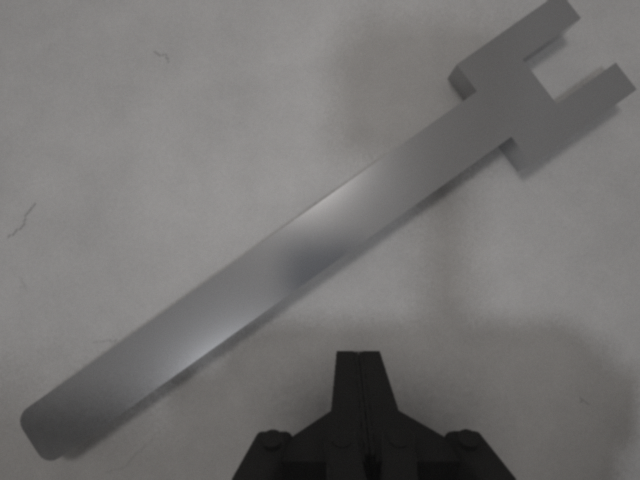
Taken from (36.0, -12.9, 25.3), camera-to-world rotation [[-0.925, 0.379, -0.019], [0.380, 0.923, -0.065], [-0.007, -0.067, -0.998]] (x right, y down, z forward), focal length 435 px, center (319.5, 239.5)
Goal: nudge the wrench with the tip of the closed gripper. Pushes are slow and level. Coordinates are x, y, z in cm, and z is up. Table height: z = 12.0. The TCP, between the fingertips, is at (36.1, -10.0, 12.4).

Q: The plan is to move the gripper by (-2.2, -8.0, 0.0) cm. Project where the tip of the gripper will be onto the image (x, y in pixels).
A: (322, 88)

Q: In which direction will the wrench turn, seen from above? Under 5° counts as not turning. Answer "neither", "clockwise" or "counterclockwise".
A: clockwise
